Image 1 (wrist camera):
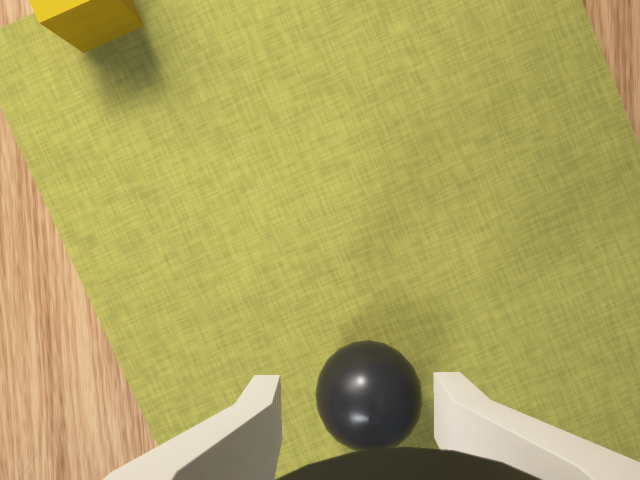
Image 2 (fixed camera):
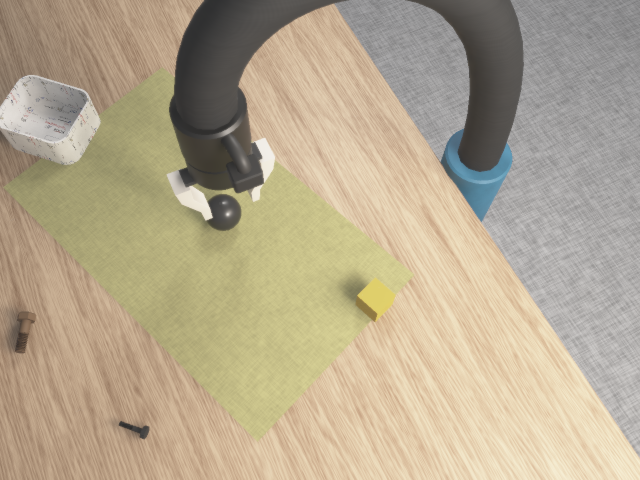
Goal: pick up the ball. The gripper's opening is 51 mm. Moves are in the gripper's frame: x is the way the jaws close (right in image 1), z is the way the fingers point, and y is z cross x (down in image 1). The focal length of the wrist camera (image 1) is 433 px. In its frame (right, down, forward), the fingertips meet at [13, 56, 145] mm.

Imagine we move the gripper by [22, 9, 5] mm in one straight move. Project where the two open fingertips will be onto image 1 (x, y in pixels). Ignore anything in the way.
[347, 426] and [494, 424]

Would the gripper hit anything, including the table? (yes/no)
no

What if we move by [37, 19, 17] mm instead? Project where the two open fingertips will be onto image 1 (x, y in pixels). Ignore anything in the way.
[385, 435] and [521, 434]
